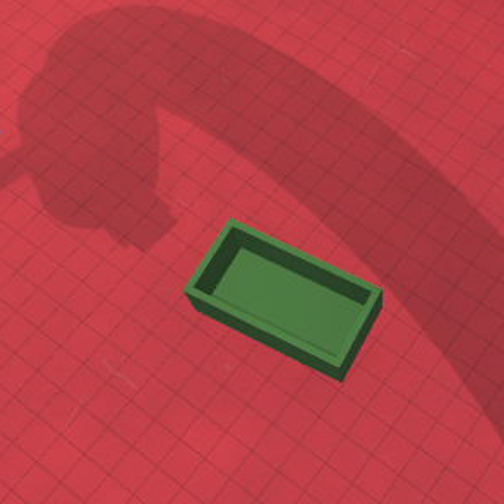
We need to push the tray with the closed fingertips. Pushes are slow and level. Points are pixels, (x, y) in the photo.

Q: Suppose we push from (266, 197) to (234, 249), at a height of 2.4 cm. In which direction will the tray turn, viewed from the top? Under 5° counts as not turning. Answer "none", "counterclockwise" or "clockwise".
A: counterclockwise

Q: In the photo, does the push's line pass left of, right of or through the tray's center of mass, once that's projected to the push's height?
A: Left of it

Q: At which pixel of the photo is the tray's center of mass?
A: (286, 302)
